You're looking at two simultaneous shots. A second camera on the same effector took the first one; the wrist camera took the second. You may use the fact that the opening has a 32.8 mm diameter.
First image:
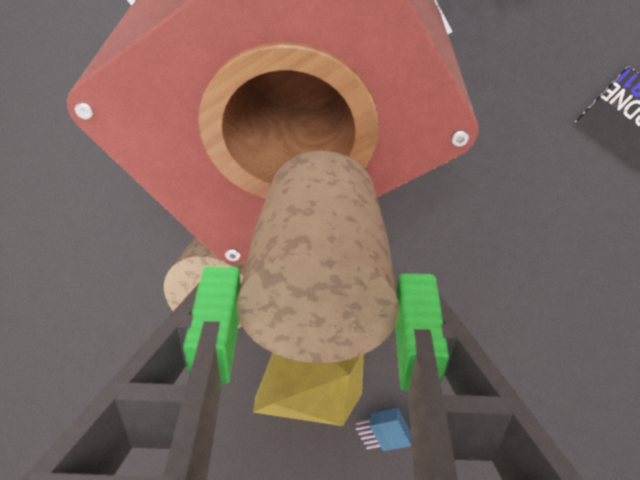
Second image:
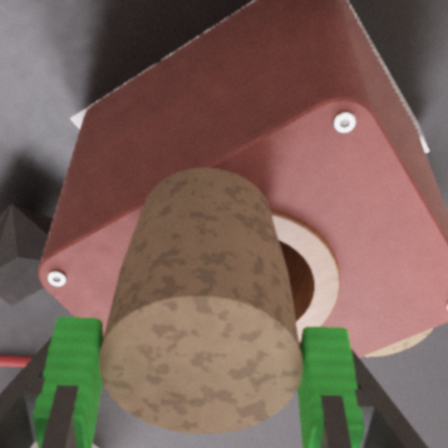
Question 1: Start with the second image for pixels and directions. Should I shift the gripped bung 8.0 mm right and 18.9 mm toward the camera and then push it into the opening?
Not yet. That move goes the wrong way. Move the gripped bung 8.0 mm right and 18.9 mm away from the camera. Then slide it straight in.
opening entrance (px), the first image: [288, 132]
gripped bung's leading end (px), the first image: [322, 195]
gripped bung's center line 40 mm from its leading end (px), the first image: [317, 306]
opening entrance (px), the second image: [242, 290]
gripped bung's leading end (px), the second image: [206, 223]
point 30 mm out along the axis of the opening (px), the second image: [244, 391]
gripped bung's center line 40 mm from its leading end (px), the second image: [200, 363]
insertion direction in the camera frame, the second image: [0.02, -0.66, 0.75]
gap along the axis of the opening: 0.2 mm
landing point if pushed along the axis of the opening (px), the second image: [206, 222]
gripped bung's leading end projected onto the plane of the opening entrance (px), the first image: [322, 194]
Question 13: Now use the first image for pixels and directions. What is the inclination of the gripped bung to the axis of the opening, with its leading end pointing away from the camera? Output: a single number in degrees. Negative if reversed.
0.0
